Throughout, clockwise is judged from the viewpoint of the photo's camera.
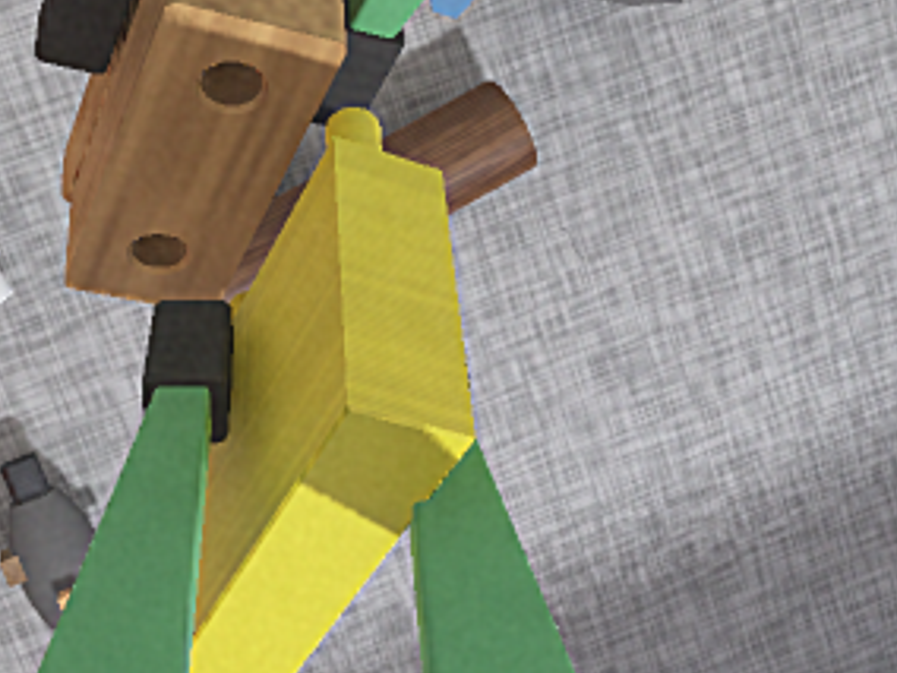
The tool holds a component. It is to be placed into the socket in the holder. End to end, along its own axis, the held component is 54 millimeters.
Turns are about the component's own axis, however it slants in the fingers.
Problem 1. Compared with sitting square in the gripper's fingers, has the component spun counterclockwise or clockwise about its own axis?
clockwise
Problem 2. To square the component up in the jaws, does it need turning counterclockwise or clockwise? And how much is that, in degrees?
counterclockwise, 23.0°
